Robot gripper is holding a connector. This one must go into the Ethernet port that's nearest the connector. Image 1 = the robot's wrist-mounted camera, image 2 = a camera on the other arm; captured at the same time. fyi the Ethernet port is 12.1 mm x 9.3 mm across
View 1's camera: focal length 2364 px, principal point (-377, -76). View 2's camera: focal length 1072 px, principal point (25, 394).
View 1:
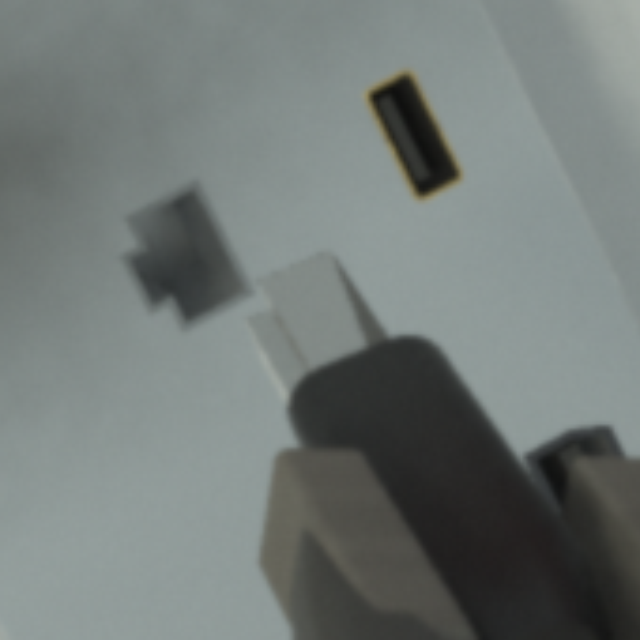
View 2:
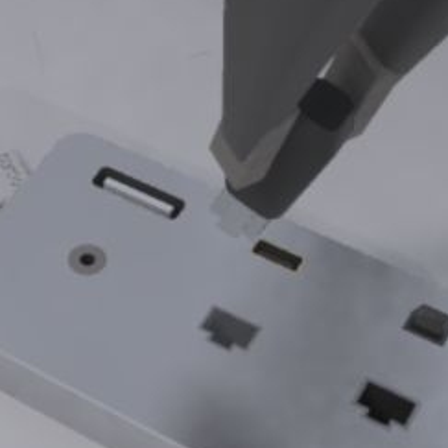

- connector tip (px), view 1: (313, 315)
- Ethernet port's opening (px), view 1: (190, 256)
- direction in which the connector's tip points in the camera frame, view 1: [-0.07, -0.38, 0.92]
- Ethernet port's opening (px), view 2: (229, 328)
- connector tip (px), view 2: (238, 214)
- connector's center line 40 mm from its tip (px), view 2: (310, 122)
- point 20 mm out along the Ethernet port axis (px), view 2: (240, 278)
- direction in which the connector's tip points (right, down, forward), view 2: [-0.13, 0.25, 0.96]
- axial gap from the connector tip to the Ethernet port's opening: 4.0 cm
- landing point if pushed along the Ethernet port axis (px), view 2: (217, 321)
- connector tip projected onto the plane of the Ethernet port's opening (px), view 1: (175, 225)
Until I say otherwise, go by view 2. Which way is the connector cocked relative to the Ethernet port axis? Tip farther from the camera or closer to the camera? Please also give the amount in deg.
farther, 13.2 deg
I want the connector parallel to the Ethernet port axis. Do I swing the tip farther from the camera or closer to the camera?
closer
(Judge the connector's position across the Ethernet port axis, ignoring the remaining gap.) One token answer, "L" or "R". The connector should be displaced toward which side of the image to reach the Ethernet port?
R
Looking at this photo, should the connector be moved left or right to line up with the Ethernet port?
It should be moved right.
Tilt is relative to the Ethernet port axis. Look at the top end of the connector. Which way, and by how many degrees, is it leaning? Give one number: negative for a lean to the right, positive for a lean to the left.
-13.4°
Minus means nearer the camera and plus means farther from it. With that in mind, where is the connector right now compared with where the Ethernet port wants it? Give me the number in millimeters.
+1 mm
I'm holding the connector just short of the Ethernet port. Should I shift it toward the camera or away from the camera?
I should shift it toward the camera.
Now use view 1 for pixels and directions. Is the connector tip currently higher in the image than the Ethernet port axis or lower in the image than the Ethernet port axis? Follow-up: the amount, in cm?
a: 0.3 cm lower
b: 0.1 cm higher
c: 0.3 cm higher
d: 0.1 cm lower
c
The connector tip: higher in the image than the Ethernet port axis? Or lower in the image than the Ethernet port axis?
higher
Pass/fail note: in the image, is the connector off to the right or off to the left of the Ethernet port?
Off to the left
